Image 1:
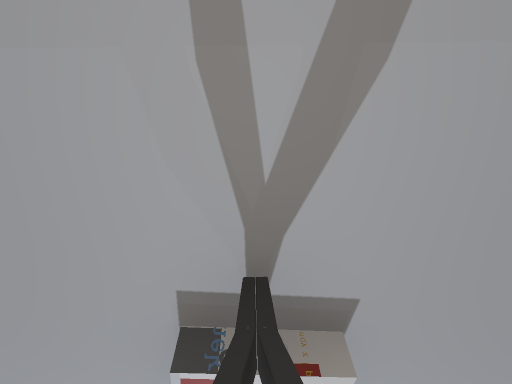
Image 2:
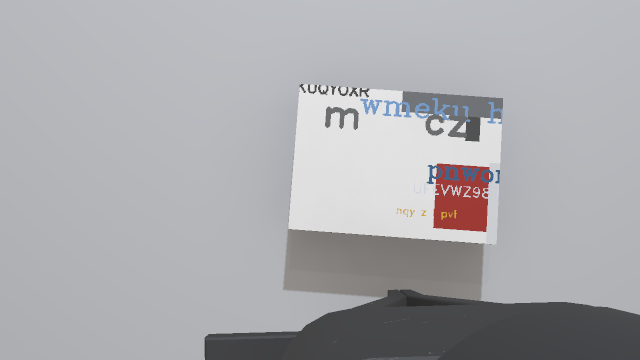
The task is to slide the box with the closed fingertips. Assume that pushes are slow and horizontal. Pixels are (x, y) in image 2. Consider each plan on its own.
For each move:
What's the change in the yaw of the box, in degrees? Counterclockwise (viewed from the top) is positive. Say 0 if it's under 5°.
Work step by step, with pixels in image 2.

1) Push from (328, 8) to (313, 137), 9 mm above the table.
Center of mass: (393, 166)
Looking along the push, its line passes 33 mm right of the center of mass.
Pushing on the right turns it counterclockwise.
Answer: 29

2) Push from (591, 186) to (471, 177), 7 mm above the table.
Center of mass: (393, 166)
Looking along the push, its line passes 2 mm left of the center of mass.
That leaves almost no lever to turn it.
Answer: 0
